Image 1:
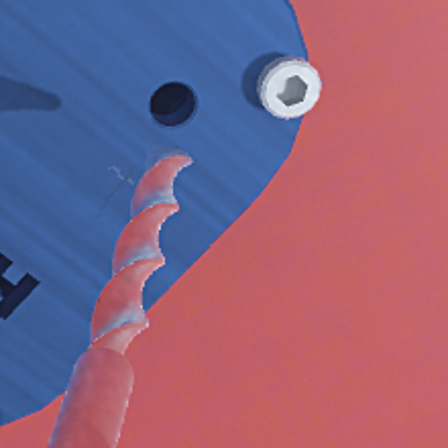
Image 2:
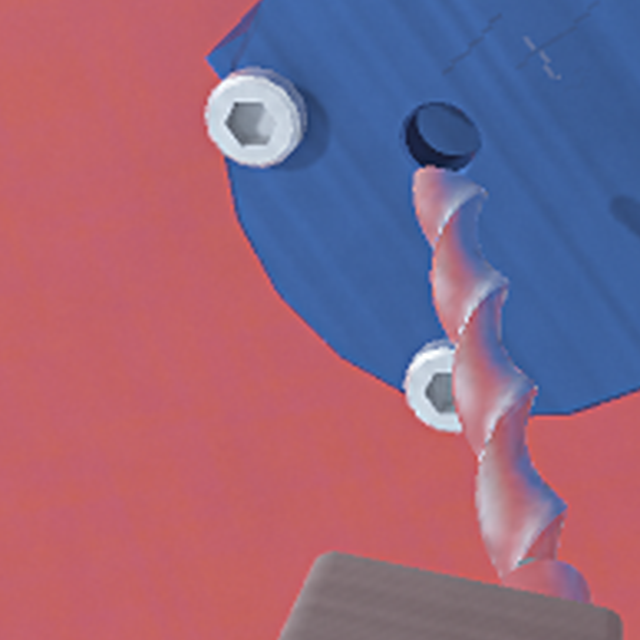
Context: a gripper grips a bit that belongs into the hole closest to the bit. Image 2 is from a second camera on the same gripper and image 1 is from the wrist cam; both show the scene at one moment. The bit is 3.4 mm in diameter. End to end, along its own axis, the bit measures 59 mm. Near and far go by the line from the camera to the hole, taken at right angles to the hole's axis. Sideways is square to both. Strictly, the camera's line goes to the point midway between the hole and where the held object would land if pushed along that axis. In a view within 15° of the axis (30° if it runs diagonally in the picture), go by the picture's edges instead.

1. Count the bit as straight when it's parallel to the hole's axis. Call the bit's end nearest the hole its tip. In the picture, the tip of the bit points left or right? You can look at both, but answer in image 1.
right

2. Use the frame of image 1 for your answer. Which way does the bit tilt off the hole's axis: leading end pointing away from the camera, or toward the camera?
Away
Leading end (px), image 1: (170, 155)
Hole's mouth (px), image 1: (172, 105)
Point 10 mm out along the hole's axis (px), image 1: (203, 154)
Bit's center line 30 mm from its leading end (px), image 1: (110, 352)
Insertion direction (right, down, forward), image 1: [-0.15, -0.42, 0.90]
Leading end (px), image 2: (447, 184)
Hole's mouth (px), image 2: (440, 141)
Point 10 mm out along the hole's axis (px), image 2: (391, 219)
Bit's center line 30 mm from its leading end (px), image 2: (532, 557)
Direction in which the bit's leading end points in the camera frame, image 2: [-0.18, -0.46, 0.87]
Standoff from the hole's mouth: 7 mm
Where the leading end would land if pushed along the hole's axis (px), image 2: (480, 129)
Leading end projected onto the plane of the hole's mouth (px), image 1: (149, 120)

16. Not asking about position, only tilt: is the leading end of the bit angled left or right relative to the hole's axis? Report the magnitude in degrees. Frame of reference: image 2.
Left, 18 degrees
